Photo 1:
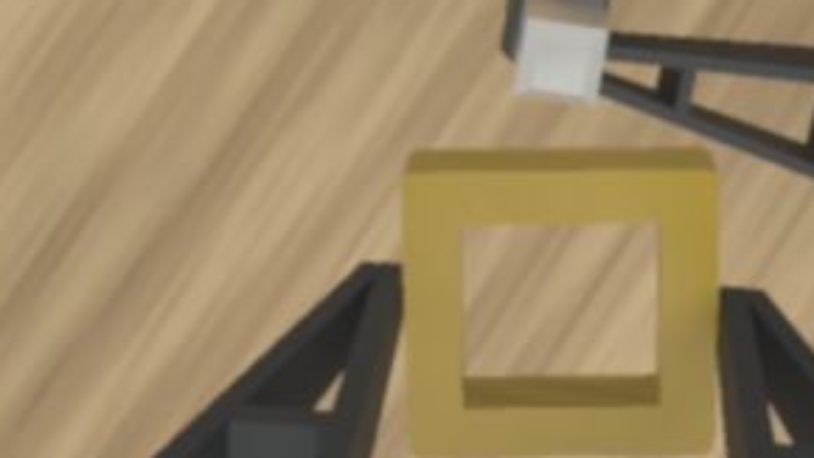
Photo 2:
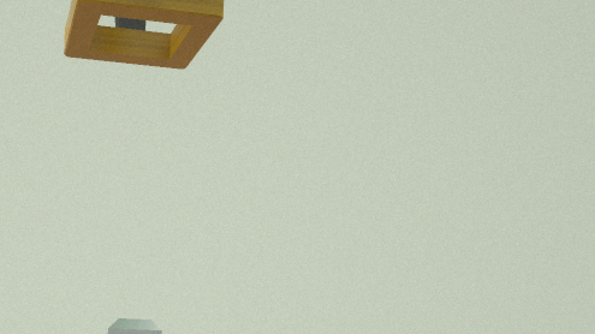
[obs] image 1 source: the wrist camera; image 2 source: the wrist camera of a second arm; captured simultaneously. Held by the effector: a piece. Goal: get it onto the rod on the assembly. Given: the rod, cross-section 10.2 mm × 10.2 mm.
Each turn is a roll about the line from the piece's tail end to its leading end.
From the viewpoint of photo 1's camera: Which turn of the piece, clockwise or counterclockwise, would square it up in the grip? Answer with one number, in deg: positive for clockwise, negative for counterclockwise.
4
